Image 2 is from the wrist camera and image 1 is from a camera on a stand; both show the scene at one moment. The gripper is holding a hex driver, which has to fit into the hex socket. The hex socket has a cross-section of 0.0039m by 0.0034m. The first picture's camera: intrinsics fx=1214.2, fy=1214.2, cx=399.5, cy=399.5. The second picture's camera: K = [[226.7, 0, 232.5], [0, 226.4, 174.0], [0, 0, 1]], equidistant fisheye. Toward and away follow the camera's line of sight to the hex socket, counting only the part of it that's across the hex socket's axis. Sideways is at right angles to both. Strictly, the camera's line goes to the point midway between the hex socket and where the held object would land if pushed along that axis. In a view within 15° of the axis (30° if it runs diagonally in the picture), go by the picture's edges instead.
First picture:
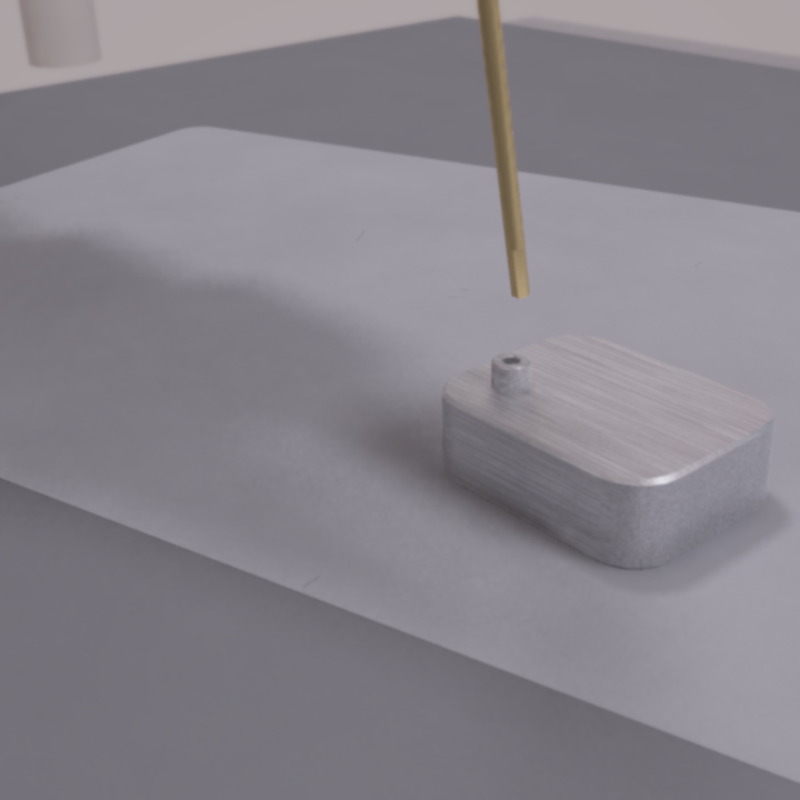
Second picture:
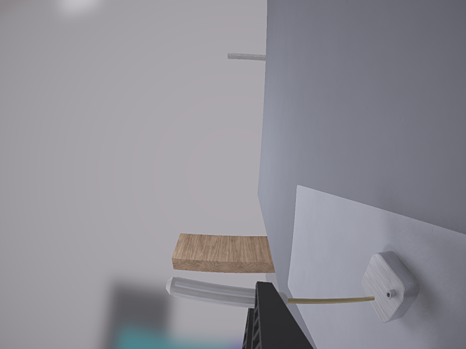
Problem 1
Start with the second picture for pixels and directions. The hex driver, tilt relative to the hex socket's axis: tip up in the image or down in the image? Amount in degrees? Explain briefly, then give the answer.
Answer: Tip at [373, 298]
50 mm back along its center line: [315, 301]
If it were straight, that would be at [311, 309]
The difference has a component of 7.1 px up in the image
At about 1.47 px/mm, that's 7.1 / 1.47 = 4.8 mm
Its rear end leans asin(4.8 / 50) = 6° that way, so its tip points down in the image
=> Down, 6°

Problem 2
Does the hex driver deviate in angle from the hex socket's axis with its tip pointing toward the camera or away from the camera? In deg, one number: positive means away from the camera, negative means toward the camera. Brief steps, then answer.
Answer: Tip at [373, 298]
50 mm back along its center line: [315, 301]
If it were straight, that would be at [311, 309]
The difference has a component of 3.6 px toward the camera
At about 0.55 px/mm, that's 3.6 / 0.55 = 6.5 mm
Its rear end leans asin(6.5 / 50) = 7° that way, so its tip points away from the camera
=> 7

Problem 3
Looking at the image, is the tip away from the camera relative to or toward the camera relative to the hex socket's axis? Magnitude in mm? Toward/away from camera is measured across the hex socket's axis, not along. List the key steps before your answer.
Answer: The second picture: tip at [373, 298], hex socket at [388, 295]
The first picture: tip at [520, 294], hex socket at [510, 359]
Let g be the gap along the axis, d the offset away from the second picture's camera, and s the offset downward in the second picture
s ≈ -0.1 mm
In the second picture it looks 11.3 mm out along the axis: 0.78 g + 0.62 d = 11.3
In the first picture it looks 1.7 mm across the axis (right is positive): 0.99 d - 0.15 s = 1.7
Solving: g = 13.1 mm, d = 1.7 mm
=> Away, 1.7 mm

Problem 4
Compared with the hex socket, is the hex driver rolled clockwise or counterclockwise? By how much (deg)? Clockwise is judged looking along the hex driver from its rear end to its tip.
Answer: Hard to tell from this view: somewhere between 20° clockwise and 12° counterclockwise. A closer look or another angle would help.
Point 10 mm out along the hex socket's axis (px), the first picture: [511, 310]
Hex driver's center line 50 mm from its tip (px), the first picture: [490, 24]
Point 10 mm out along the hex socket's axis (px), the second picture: [378, 297]
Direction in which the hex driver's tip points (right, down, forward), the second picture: [0.98, 0.19, 0.06]
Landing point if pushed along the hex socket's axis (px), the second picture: [386, 295]
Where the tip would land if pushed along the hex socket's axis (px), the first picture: [519, 359]
